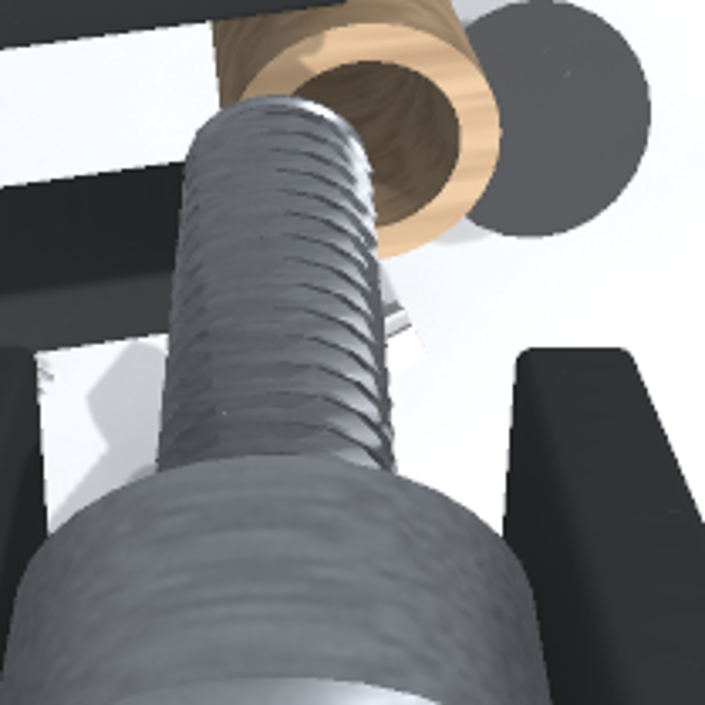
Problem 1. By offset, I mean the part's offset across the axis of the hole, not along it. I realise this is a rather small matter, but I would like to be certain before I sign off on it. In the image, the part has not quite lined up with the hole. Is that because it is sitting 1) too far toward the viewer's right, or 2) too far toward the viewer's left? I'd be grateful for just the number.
2

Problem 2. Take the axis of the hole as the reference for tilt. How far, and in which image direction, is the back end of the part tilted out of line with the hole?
6° to the left

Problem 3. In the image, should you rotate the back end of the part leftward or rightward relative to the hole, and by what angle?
Rightward, 6°

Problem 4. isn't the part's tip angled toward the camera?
yes

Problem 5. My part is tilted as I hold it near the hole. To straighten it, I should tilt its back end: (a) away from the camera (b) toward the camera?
b
